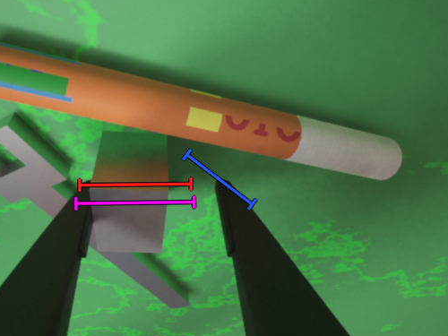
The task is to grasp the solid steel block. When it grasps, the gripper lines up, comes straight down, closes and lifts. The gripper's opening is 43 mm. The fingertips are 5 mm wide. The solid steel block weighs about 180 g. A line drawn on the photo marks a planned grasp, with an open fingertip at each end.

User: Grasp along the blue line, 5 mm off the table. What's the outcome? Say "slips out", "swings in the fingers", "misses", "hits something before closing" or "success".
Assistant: hits something before closing
